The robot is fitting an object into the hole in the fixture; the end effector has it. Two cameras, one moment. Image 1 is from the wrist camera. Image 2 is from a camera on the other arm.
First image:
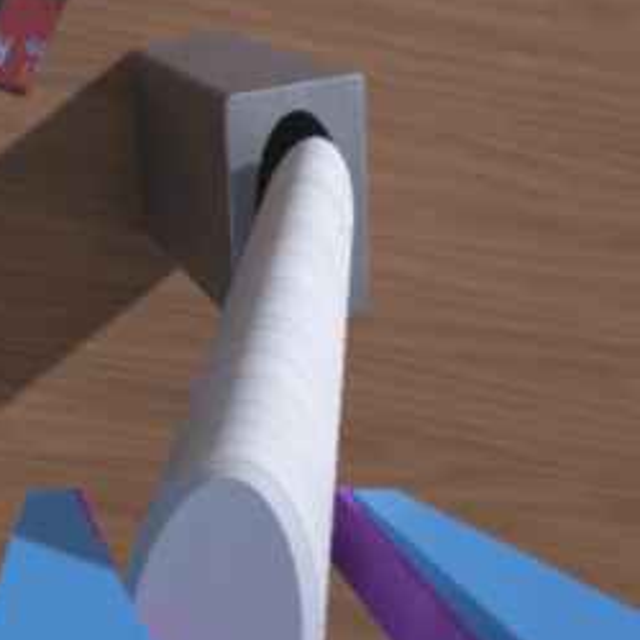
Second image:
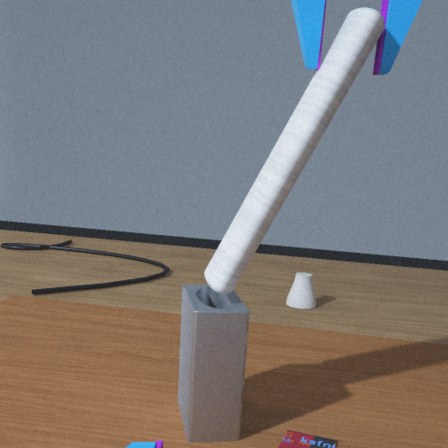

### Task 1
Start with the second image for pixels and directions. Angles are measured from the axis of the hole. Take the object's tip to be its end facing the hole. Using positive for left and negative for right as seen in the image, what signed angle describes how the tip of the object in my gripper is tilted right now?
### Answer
26°

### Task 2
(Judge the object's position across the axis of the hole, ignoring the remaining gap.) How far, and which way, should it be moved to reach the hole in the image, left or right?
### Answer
1.2 mm left

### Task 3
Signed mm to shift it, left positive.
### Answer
1.2 mm

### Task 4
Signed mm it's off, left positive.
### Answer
-1.2 mm

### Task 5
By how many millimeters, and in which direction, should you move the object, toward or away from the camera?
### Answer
3.3 mm toward the camera

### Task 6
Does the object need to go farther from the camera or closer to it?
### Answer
Closer to the camera, by 3.3 mm.

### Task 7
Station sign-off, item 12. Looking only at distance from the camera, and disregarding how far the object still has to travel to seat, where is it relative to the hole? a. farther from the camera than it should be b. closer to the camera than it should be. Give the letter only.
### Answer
a
